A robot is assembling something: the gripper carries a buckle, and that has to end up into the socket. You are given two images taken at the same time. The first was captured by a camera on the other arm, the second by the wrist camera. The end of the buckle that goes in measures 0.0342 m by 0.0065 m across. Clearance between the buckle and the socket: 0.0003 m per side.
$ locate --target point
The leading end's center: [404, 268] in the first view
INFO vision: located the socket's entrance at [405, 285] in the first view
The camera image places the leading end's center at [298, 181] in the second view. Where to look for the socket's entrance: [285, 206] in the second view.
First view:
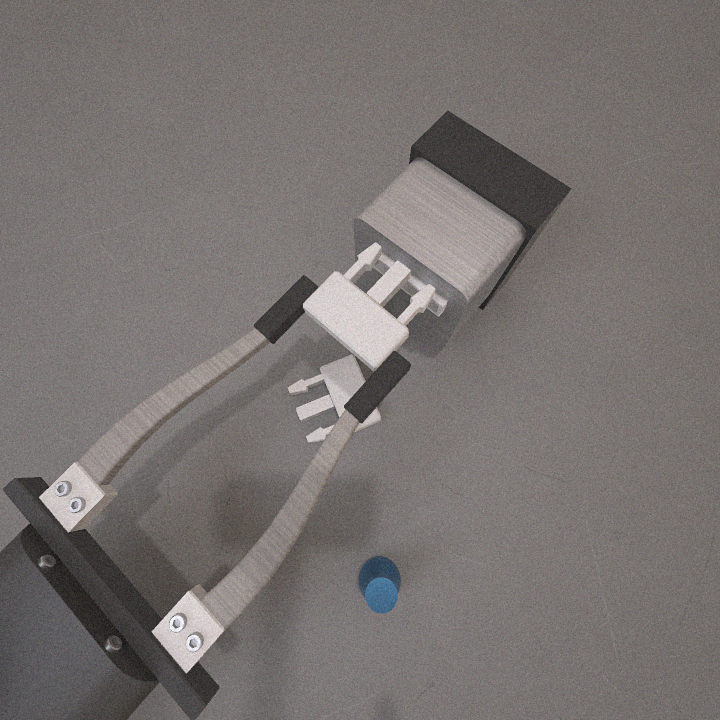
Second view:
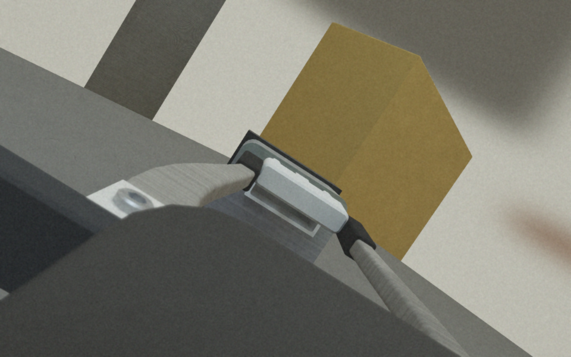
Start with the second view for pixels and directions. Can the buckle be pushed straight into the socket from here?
Not yet. Tilt the buckle's rear end 2.9 deg to the right and 2.0 deg toward the top of the picture, pivoting on its leading end. Shift the buckle 6.0 mm to the left and 11.8 mm toward the bottom of the picture. Then guide it straight in.
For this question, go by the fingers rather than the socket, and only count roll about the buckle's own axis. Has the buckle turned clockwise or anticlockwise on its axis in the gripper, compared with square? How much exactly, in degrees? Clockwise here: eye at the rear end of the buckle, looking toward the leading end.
0.0 deg
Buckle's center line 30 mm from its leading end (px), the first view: [353, 323]
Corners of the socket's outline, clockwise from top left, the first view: [374, 257], [439, 306], [436, 313], [373, 266]
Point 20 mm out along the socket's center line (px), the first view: [374, 318]
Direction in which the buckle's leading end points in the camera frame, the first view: [0.67, -0.73, 0.15]
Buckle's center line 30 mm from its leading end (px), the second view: [301, 194]
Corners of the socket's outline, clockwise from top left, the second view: [257, 180], [320, 220], [312, 232], [249, 193]
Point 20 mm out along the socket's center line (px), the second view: [287, 216]
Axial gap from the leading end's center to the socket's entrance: 0.6 mm
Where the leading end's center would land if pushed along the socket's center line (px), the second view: [298, 181]
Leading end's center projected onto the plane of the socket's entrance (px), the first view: [405, 267]
